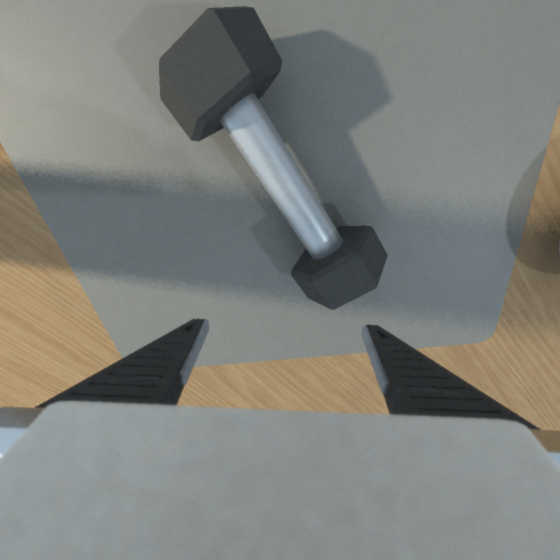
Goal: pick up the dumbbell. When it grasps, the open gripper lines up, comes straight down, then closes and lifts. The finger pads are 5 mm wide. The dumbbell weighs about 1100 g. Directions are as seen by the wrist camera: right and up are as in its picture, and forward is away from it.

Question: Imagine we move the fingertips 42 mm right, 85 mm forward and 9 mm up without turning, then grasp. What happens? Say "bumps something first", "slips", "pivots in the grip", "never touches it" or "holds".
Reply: slips

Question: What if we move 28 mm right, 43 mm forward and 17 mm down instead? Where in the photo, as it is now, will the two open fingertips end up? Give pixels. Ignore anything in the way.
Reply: [277, 341] and [388, 345]

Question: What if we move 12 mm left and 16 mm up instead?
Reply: [178, 283] and [331, 288]

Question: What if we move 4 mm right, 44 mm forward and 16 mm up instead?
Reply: [236, 283] and [345, 287]

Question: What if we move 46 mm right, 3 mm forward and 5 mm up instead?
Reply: [320, 311] and [469, 316]

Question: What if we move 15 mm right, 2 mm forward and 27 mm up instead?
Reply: [245, 258] and [395, 263]

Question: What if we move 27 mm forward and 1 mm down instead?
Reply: [222, 317] and [345, 321]

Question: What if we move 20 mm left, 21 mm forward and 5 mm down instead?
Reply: [179, 327] and [307, 332]

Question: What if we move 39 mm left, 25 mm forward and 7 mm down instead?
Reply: [144, 329] and [268, 334]
